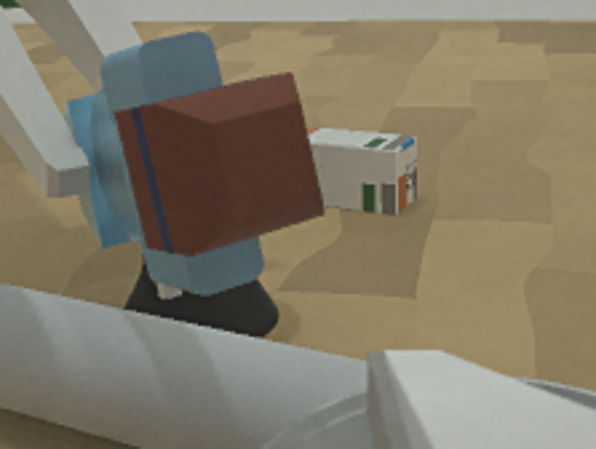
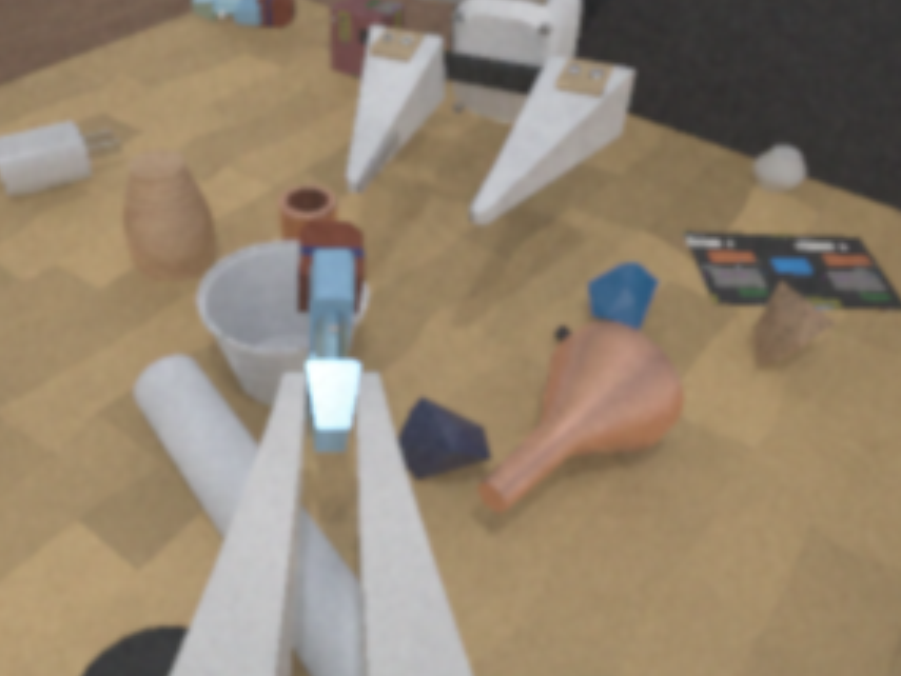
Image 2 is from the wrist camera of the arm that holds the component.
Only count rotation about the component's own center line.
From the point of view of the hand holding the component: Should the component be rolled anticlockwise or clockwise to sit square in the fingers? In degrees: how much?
4° anticlockwise
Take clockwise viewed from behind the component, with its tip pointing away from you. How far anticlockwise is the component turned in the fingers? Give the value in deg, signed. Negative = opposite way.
-4
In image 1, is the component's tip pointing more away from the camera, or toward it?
Toward
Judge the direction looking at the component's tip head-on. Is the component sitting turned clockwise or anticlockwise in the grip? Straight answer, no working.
Anticlockwise
